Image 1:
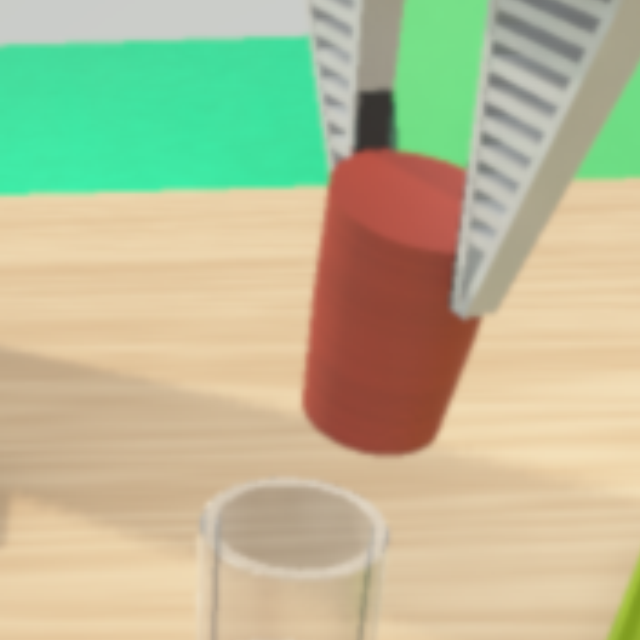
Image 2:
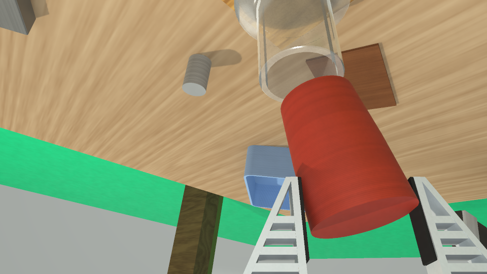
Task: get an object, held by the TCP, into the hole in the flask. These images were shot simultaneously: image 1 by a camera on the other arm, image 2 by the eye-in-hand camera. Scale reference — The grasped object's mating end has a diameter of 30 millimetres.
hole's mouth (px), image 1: (295, 525)
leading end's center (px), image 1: (371, 410)
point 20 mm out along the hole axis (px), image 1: (302, 434)
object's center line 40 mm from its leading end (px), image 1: (416, 225)
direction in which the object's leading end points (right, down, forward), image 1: [-0.25, 0.70, 0.67]
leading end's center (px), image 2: (316, 101)
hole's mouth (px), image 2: (301, 78)
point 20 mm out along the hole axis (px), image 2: (305, 116)
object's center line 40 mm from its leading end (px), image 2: (357, 204)
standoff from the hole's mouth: 23 mm
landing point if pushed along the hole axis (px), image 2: (309, 55)
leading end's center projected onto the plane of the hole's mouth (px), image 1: (360, 515)

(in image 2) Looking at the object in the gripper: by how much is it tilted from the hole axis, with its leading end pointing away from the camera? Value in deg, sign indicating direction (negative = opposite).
-3

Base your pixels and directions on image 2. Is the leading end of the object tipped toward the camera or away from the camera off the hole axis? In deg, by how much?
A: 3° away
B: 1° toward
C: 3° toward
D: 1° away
C

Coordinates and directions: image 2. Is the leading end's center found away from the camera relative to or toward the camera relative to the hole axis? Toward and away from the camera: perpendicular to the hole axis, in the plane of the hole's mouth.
toward

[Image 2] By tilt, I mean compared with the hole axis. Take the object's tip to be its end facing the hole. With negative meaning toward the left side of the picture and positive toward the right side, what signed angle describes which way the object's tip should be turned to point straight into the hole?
+11°

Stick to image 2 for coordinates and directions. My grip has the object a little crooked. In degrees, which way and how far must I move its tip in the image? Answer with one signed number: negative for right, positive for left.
-11°
